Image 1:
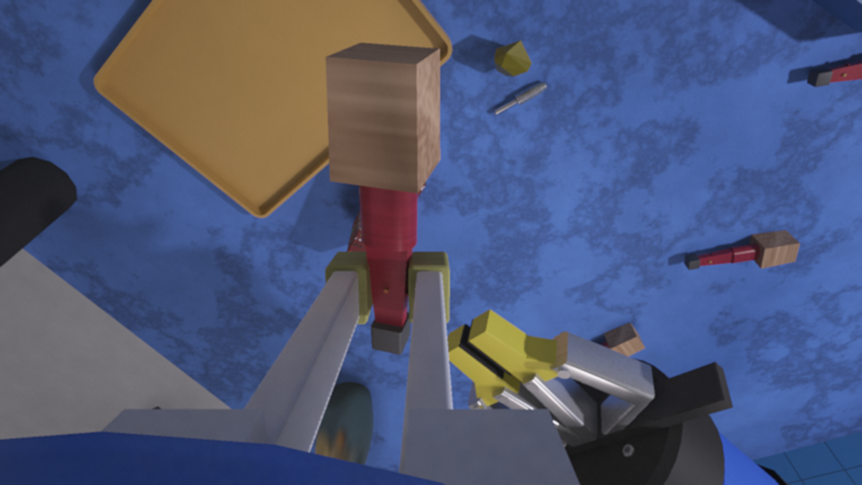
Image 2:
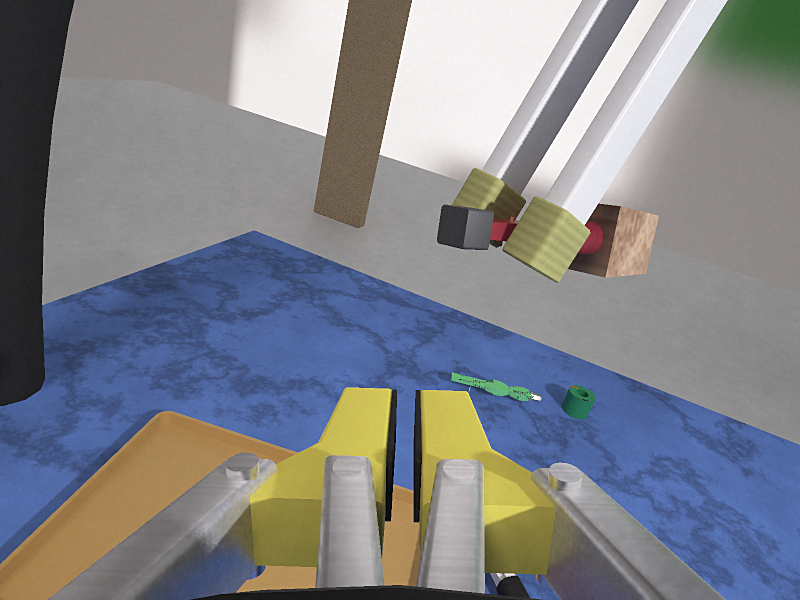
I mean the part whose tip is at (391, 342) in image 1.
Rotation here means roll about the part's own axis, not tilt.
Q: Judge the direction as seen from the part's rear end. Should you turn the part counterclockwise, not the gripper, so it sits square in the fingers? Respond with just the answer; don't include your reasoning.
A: Yes
